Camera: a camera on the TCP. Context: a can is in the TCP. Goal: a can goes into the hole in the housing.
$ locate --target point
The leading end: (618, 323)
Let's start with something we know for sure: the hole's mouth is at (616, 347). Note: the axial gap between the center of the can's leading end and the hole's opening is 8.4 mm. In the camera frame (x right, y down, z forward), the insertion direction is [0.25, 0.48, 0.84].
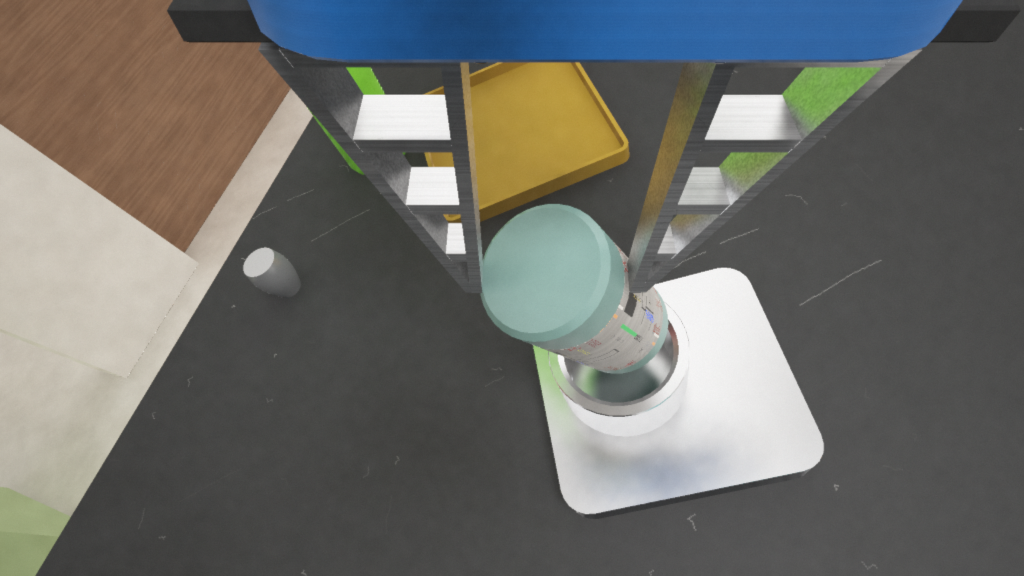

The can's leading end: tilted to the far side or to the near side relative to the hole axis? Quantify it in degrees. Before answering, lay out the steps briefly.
Leading end at (618, 323)
50 mm back along its center line: (571, 292)
If it were straight, that would be at (605, 256)
The difference has a component of 24.5 px to the near side
At about 2.7 px/mm, that's 24.5 / 2.7 = 9.1 mm
Its top leans asin(9.1 / 50) = 10° that way, so its leading end points to the far side
Answer: 10 deg to the far side

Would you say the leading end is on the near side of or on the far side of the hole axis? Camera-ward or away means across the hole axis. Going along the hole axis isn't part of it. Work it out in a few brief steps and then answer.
Leading end at (618, 323), hole at (616, 347)
Gap along the axis ≈ 8.4 mm
Pushed straight in, it lands at (619, 332)
Its miss has a component of 14.4 px to the far side
Scale that way ≈ 2.27 px/mm
Offset = 14.4 / 2.27 = 6.3 mm
Answer: Far side

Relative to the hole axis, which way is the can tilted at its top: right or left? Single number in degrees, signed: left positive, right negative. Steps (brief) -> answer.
Leading end at (618, 323)
50 mm back along its center line: (571, 292)
If it were straight, that would be at (605, 256)
The difference has a component of 39.4 px left
At about 3.19 px/mm, that's 39.4 / 3.19 = 12.4 mm
Its top leans asin(12.4 / 50) = 14° that way, so its leading end points right
Answer: 14

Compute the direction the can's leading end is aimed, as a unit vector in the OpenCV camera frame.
[0.46, 0.26, 0.85]

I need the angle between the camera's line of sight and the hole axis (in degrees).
23
